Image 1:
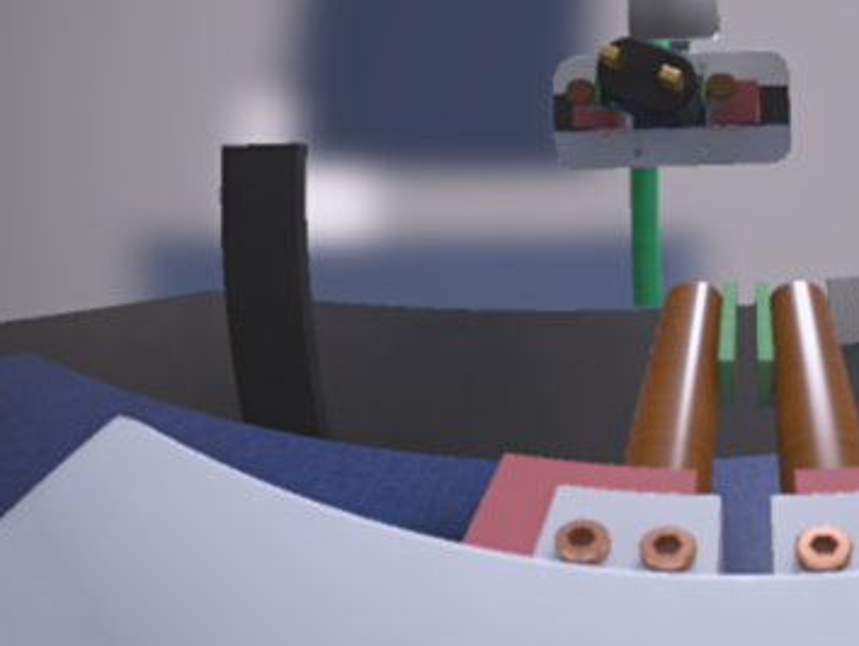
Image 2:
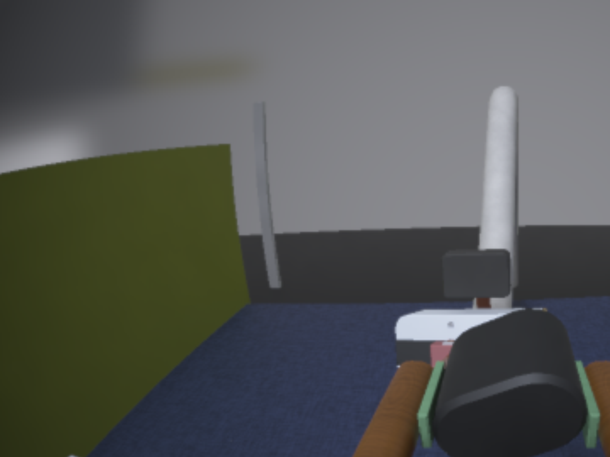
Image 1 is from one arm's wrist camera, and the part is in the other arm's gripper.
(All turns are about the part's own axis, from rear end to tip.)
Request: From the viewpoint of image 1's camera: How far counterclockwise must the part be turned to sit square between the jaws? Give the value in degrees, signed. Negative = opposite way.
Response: 23
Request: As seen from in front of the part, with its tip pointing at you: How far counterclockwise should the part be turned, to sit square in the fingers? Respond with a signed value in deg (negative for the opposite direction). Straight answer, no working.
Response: 23
